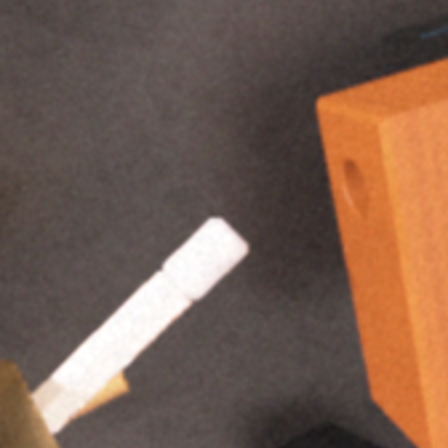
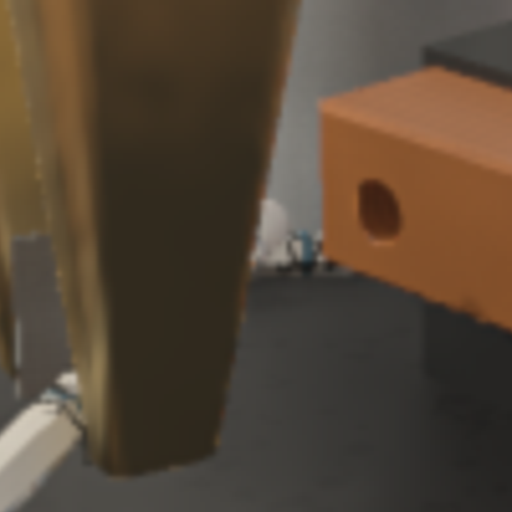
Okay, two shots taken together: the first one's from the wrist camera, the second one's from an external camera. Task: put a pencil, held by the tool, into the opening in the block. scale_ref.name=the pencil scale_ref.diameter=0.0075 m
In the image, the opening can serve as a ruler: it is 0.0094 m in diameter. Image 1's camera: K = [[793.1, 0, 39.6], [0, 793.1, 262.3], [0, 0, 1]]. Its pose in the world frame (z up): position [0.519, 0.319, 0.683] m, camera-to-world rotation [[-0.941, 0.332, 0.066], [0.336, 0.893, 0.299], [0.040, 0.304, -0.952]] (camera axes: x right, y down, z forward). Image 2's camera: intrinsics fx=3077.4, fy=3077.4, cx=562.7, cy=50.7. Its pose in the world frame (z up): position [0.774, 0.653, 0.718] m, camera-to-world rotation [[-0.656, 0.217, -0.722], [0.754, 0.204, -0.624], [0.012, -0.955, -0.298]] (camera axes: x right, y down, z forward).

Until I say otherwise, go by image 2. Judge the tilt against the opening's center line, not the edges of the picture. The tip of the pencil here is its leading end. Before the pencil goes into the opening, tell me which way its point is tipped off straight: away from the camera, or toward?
Away
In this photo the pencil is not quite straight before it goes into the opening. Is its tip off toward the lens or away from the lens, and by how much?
Away from the lens, 27°
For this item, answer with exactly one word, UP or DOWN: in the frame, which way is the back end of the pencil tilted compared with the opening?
DOWN
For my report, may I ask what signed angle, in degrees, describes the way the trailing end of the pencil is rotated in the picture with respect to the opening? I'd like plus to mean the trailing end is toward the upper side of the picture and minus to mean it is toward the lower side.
-12°
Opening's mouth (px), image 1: [354, 188]
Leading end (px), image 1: [233, 231]
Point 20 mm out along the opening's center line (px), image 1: [230, 225]
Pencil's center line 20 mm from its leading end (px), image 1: [140, 321]
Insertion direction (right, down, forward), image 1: [0.96, -0.29, -0.05]
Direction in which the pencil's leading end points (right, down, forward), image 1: [0.69, -0.70, -0.19]
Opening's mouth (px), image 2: [377, 212]
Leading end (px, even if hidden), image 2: [266, 220]
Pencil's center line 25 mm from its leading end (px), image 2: [202, 283]
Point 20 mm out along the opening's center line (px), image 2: [271, 247]
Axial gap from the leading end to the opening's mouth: 20.6 mm
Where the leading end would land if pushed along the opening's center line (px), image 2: [375, 185]
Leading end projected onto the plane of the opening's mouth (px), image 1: [365, 191]
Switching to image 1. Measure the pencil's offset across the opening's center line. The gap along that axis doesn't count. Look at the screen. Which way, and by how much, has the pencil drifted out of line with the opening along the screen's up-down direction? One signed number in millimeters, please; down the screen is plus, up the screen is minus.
+0.9 mm
